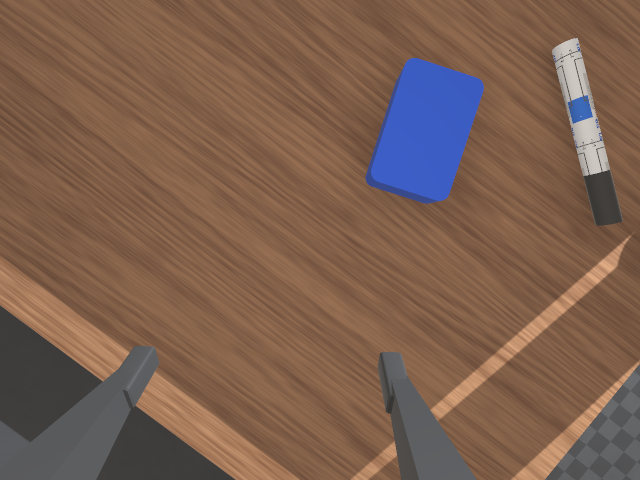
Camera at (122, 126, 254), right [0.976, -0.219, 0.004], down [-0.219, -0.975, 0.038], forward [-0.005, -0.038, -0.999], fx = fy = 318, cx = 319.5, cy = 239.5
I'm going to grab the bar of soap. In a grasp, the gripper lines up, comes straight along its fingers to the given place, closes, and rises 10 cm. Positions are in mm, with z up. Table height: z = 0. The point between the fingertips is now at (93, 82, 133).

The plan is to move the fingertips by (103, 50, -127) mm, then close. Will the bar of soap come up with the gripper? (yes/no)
no

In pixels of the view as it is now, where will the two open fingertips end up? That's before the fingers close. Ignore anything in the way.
(354, 199) and (463, 202)

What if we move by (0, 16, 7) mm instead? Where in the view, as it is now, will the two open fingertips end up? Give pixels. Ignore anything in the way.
(137, 318) and (372, 324)

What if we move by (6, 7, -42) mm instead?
(206, 307) and (370, 311)
